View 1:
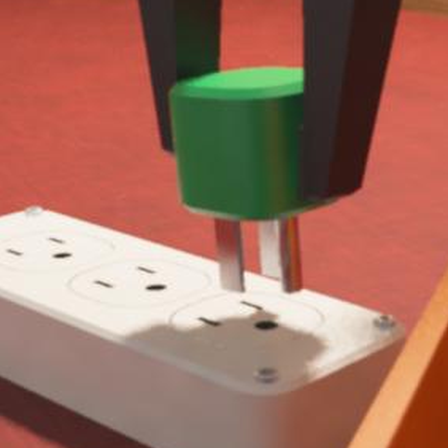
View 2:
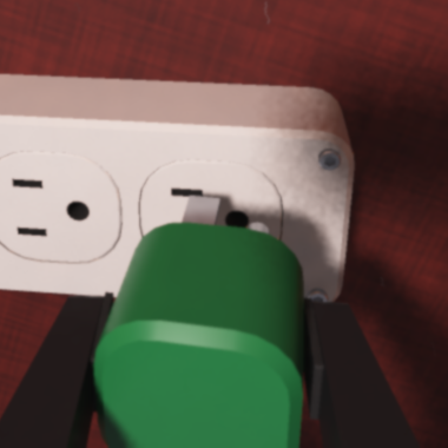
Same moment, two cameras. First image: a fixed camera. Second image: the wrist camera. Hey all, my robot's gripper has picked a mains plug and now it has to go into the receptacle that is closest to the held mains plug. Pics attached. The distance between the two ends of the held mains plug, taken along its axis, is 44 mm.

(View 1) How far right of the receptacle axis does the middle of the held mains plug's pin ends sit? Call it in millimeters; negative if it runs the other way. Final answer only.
5.5
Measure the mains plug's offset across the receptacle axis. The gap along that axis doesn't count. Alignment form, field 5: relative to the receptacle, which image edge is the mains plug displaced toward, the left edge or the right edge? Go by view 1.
Right edge
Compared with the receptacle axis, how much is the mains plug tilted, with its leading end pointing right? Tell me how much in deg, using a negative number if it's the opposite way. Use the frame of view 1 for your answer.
2.9
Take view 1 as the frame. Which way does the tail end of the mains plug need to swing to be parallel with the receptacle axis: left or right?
right
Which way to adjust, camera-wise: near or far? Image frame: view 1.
Far.
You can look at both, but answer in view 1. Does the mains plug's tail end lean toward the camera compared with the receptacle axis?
no
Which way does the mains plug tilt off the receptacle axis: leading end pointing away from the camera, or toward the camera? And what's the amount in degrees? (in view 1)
2.9° toward
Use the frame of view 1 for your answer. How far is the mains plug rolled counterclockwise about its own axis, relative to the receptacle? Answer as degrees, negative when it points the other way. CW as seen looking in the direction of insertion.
0.1
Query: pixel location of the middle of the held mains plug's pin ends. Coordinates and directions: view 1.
(271, 287)
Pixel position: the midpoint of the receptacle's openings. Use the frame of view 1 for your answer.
(246, 318)
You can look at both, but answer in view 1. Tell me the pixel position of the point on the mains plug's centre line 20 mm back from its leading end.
(264, 195)
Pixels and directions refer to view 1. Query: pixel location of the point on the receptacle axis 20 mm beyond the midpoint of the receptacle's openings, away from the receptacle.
(243, 229)
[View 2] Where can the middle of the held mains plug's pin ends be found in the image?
(229, 227)
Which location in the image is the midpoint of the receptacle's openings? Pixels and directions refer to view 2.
(210, 218)
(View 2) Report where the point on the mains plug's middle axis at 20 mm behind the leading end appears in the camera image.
(216, 297)
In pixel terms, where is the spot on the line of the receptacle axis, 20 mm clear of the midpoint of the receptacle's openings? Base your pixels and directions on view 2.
(202, 283)
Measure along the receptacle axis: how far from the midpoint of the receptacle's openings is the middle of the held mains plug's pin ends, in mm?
7.2 mm
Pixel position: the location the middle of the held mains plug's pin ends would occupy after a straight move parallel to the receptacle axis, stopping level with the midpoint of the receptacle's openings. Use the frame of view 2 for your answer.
(230, 207)
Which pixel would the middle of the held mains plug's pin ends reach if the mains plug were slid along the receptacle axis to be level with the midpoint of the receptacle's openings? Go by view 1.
(272, 319)
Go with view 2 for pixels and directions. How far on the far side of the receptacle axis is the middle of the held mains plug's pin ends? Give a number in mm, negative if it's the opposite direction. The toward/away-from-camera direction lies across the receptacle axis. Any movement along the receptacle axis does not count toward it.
-3.6
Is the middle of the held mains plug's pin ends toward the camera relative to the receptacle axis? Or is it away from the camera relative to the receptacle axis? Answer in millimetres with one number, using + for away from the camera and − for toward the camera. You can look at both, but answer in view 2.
-3.6
